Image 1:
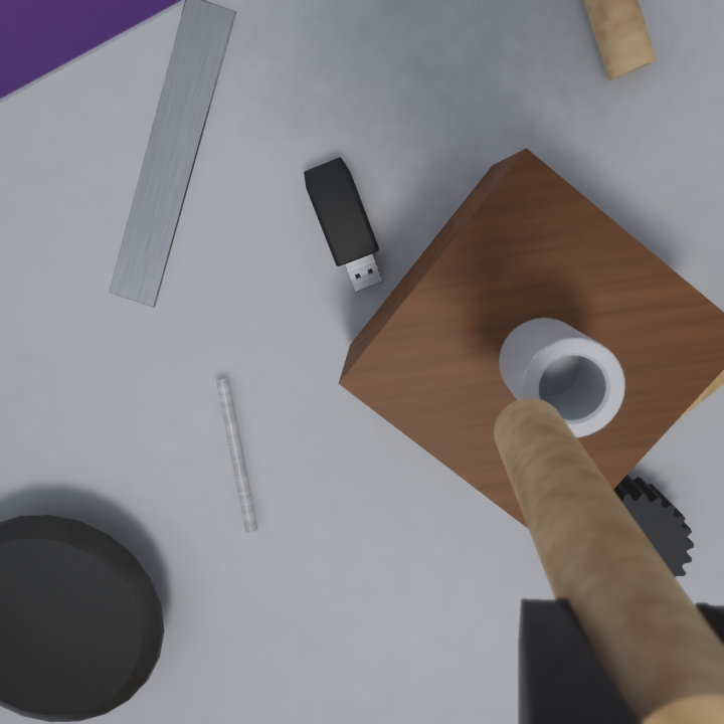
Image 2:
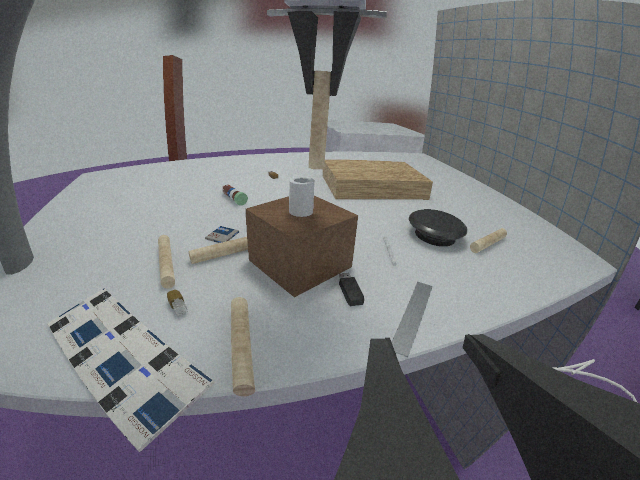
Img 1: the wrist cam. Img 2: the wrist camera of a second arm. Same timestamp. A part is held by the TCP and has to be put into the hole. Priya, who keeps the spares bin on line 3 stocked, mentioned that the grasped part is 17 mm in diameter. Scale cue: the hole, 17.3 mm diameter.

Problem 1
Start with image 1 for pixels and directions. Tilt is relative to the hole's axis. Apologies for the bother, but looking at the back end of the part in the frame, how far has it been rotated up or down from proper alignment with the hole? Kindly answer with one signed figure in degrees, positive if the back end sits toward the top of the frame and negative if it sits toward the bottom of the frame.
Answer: -2.7°

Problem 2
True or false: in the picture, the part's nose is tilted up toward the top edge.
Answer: True

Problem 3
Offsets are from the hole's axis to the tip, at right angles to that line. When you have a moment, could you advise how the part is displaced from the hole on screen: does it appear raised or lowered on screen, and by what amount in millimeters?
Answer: Lowered, 7.7 mm

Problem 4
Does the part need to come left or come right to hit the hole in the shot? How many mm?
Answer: Right, 13.5 mm

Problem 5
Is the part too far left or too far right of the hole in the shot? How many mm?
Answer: Left, 13.5 mm

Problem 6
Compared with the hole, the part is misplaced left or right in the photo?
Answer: Left
